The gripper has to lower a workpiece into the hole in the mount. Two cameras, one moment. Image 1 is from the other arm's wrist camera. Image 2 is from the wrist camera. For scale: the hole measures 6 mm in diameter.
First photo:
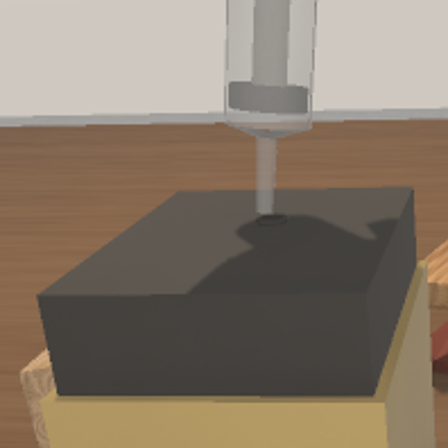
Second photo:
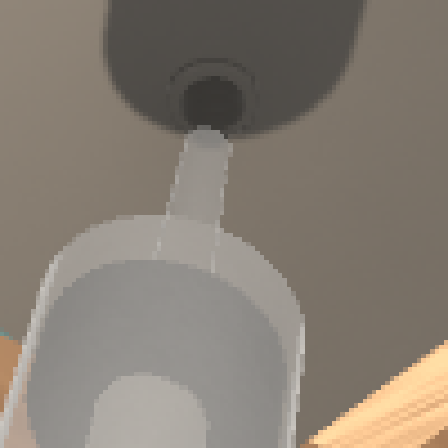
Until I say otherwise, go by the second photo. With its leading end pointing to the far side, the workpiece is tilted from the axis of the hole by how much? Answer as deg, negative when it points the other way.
1
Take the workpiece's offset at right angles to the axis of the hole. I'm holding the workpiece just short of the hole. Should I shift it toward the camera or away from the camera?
I should shift it toward the camera.
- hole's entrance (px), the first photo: (271, 217)
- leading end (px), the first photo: (264, 212)
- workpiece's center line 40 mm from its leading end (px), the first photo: (270, 48)
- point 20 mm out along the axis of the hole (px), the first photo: (263, 137)
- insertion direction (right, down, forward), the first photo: [0.05, 0.93, 0.37]
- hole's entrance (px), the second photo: (212, 104)
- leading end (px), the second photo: (207, 146)
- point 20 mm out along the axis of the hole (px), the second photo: (219, 265)
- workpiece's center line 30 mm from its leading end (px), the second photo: (154, 403)
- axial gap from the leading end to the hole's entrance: 0.5 mm
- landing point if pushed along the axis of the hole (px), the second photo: (207, 142)
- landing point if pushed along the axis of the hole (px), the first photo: (264, 214)
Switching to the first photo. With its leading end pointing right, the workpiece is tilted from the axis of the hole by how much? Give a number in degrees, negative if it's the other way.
-8
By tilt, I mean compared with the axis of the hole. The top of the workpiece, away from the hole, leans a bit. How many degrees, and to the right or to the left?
8° to the right
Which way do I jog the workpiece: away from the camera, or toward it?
toward
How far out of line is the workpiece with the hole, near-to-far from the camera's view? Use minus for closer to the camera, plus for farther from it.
+3.9 mm
